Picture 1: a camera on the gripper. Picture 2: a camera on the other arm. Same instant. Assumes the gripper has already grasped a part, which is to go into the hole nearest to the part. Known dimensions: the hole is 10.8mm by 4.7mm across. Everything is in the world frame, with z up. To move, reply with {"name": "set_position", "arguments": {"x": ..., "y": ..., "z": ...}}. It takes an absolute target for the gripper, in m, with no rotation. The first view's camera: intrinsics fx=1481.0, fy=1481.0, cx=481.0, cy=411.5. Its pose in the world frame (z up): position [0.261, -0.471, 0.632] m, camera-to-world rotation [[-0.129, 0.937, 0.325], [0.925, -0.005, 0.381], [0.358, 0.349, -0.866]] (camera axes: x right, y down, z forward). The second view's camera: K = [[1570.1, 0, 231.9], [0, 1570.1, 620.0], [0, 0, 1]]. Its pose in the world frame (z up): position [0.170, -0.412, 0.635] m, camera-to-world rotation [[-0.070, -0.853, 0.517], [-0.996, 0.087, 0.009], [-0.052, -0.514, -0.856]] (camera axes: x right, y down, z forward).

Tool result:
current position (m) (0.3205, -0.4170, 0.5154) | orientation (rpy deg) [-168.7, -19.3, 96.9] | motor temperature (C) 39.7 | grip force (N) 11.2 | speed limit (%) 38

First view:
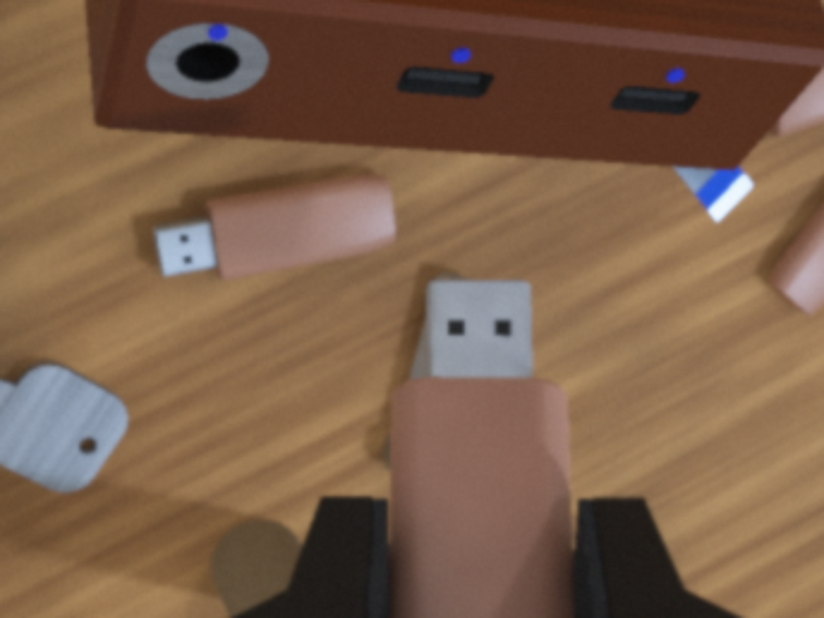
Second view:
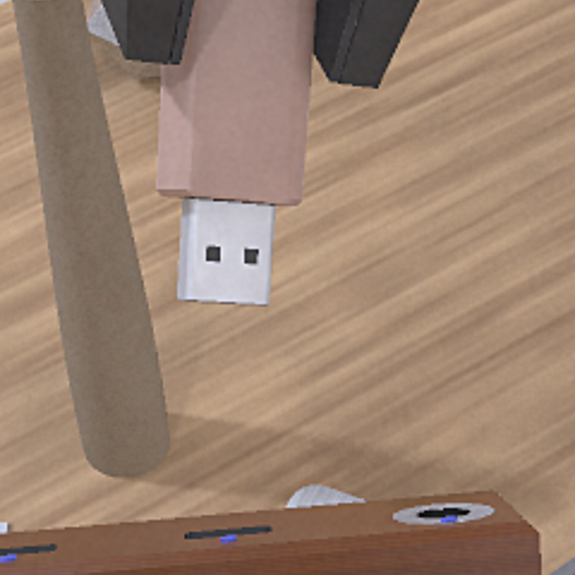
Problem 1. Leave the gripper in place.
{"name": "set_position", "arguments": {"x": 0.3205, "y": -0.4170, "z": 0.5154}}
